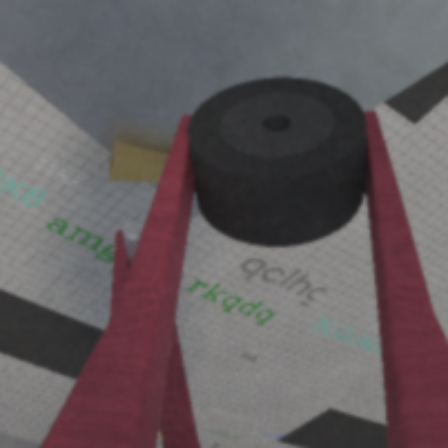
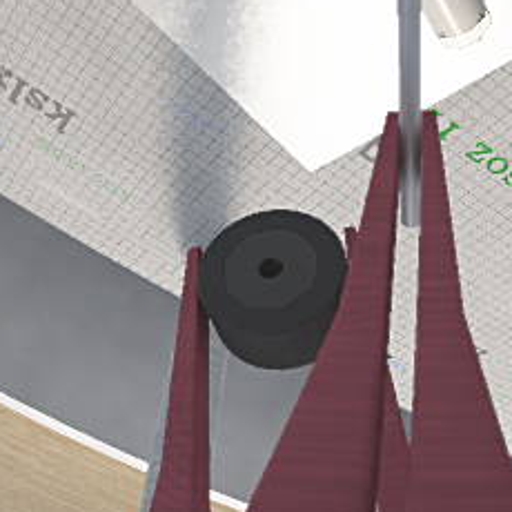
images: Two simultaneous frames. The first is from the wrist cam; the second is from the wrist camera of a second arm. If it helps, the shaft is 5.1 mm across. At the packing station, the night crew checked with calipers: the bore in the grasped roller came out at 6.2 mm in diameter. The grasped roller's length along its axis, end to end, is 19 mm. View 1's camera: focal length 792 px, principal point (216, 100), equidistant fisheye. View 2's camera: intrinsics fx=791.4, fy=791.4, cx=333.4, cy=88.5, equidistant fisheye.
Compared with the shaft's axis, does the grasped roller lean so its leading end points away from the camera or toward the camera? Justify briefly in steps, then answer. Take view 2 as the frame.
Leading end at (270, 267)
10 mm back along its center line: (277, 288)
If it were straight, that would be at (274, 297)
The difference has a component of 7.3 px away from the camera
At about 2.56 px/mm, that's 7.3 / 2.56 = 2.9 mm
Its tail end leans asin(2.9 / 10) = 17° that way, so its leading end points toward the camera
=> Toward

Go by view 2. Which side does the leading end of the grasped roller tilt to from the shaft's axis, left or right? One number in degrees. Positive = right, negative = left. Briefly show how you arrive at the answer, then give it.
Leading end at (270, 267)
10 mm back along its center line: (277, 288)
If it were straight, that would be at (274, 297)
The difference has a component of 3.3 px right
At about 3.89 px/mm, that's 3.3 / 3.89 = 0.8 mm
Its tail end leans asin(0.8 / 10) = 5° that way, so its leading end points left
=> -5

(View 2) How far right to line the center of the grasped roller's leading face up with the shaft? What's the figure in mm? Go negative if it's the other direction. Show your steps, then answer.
Leading end at (270, 267), shaft at (411, 224)
Gap along the axis ≈ 12.7 mm
Pushed straight on, it lands at (265, 227)
Its miss has a component of 146.3 px left
Scale that way ≈ 4.23 px/mm
Offset = 146.3 / 4.23 = 34.6 mm
=> 34.6

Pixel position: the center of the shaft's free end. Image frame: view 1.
(133, 228)

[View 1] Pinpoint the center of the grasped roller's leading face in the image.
(280, 192)

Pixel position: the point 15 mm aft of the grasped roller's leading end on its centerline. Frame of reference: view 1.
(277, 138)

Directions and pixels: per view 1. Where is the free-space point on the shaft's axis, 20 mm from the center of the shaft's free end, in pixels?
(123, 180)

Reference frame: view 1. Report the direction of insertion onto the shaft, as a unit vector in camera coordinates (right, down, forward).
[0.02, 0.66, 0.75]

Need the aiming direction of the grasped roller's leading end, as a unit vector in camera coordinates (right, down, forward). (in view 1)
[0.09, 0.84, 0.53]

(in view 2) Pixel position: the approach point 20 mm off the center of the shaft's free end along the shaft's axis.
(410, 287)

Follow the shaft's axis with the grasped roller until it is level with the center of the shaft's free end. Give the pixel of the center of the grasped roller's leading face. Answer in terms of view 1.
(278, 222)

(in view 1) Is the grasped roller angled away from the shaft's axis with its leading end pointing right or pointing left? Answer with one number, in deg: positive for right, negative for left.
3

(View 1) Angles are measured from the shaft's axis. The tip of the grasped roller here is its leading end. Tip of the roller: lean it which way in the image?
Left

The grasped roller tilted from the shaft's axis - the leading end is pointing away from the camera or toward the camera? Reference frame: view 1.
Toward
